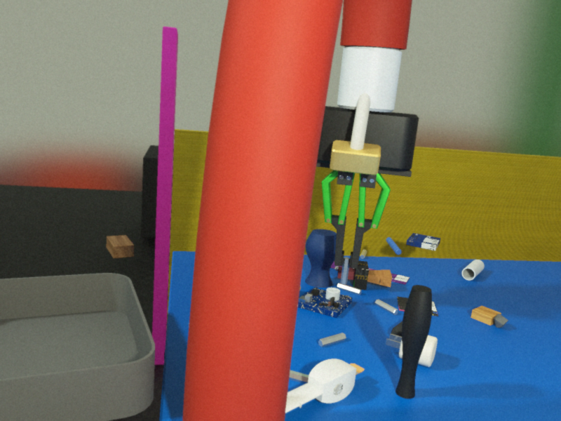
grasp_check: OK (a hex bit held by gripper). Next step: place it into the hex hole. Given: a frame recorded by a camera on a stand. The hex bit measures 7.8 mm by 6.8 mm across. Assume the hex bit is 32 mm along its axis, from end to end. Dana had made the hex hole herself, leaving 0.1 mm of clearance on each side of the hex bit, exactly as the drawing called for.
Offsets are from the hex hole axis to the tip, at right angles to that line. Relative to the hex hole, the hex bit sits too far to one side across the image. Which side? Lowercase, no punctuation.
right

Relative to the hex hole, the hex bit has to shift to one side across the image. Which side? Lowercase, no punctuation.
left

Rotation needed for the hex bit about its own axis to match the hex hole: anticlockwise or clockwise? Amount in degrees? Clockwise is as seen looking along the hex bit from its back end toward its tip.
Hard to tell from this view: probably between 58° clockwise and 13° anticlockwise. I'd look again from closer, or from another side.

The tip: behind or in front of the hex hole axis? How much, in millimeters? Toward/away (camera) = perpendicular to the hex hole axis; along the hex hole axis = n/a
Hard to tell from this view: somewhere between 3.0 mm in front and 11.0 mm behind. I'd look again from closer, or from another side.

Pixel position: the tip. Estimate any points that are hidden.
(343, 283)

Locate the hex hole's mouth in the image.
(333, 290)

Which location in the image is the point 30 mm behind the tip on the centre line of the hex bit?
(346, 259)

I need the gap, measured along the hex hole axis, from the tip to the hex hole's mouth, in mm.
10.2 mm

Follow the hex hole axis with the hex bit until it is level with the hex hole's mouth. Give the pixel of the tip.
(342, 291)

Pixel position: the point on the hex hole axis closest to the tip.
(334, 282)
